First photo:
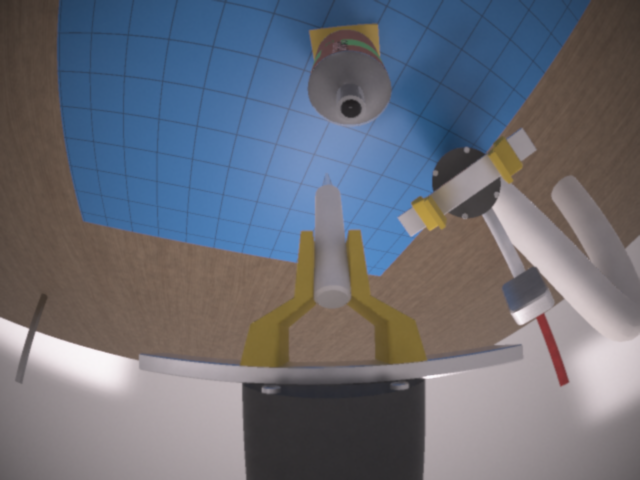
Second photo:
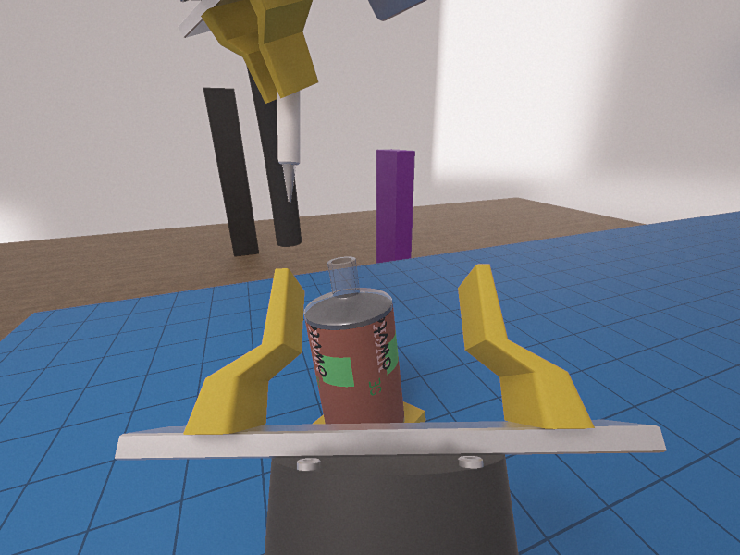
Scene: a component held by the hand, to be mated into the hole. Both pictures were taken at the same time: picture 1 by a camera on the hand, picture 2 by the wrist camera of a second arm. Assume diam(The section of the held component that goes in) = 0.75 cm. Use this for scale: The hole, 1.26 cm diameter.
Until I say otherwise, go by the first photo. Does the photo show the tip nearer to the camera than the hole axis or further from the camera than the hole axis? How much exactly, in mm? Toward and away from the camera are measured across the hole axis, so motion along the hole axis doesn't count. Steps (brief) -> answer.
The first photo: tip at [326, 174], hole at [351, 108]
The second photo: tip at [289, 201], hole at [341, 260]
Let g be the gap along the axis, d the offset away from the first photo's camera, and s the offset to the right in the first photo
s ≈ -13.0 mm
In the first photo it looks 33.1 mm out along the axis: 0.42 g + 0.9 d + 0.08 s = 33.1
In the second photo it looks 36.6 mm out along the axis: 0.97 g - 0.15 d - 0.2 s = 36.6
Solving: g = 38.2 mm, d = 20.1 mm
Answer: Further, 20.1 mm
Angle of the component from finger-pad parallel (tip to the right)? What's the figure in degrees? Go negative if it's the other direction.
0
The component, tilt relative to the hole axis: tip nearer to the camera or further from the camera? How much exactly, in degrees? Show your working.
Tip at [326, 174]
50 mm back along its center line: [329, 236]
If it were straight, that would be at [321, 250]
The difference has a component of 13.0 px nearer to the camera
At about 1.58 px/mm, that's 13.0 / 1.58 = 8.2 mm
Its tail end leans asin(8.2 / 50) = 9° that way, so its tip points further from the camera
Answer: Further, 9°
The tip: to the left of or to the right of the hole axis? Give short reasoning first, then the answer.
Tip at [326, 174], hole at [351, 108]
Gap along the axis ≈ 38.1 mm
Pushed straight in, it lands at [329, 137]
Its miss has a component of 21.7 px to the left
Scale that way ≈ 1.67 px/mm
Offset = 21.7 / 1.67 = 13.0 mm
Answer: Left
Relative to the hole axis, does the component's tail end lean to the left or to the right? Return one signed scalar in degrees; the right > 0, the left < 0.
4
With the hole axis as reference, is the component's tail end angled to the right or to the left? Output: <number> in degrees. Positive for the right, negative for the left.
4
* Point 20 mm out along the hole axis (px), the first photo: [352, 124]
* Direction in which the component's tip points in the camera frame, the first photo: [0.00, -0.66, 0.75]
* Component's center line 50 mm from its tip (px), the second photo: [288, 103]
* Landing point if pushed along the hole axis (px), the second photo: [302, 266]
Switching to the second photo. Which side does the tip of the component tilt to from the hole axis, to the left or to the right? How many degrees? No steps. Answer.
Left, 10°
